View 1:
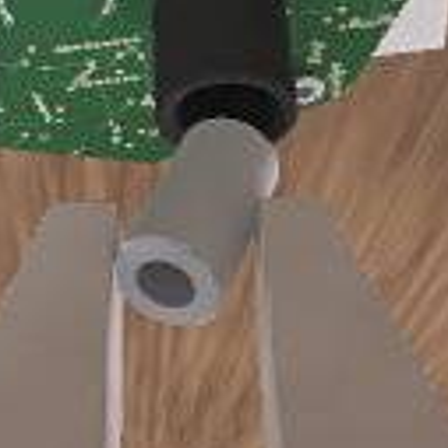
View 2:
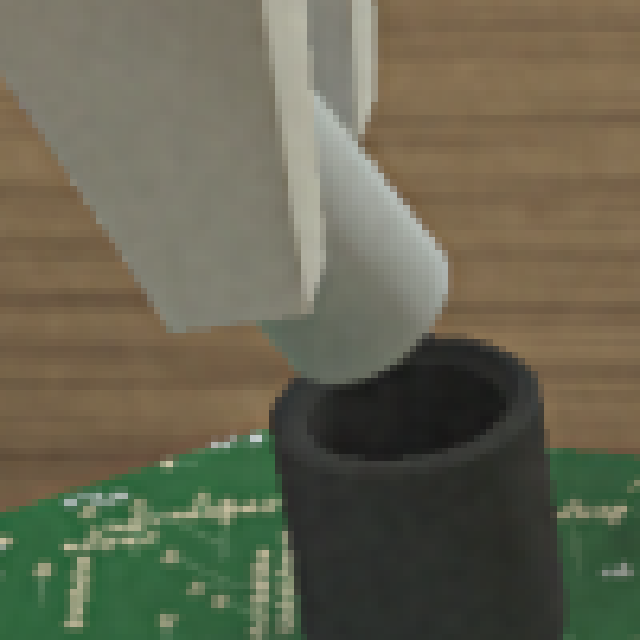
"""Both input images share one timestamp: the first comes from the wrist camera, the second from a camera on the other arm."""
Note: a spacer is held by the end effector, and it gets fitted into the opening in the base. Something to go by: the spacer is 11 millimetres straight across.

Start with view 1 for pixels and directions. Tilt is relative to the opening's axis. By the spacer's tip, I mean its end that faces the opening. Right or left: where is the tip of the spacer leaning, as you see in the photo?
right
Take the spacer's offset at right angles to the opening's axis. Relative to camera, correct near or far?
Far
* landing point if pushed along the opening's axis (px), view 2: (378, 400)
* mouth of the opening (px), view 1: (226, 120)
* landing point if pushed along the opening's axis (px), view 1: (226, 112)
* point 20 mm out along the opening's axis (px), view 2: (361, 96)
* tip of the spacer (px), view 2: (364, 306)
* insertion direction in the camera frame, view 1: [-0.03, -0.87, 0.49]
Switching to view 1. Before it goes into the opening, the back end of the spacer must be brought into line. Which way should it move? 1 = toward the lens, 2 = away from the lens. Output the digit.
2
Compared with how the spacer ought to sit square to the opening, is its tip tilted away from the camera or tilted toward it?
Away from the camera
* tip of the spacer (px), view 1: (229, 161)
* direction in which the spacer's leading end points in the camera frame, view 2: [0.48, 0.55, 0.68]
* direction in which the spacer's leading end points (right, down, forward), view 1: [0.33, -0.62, 0.71]
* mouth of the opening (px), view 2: (403, 399)
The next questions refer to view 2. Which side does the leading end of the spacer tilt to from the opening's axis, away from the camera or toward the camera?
away
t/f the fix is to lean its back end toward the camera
false
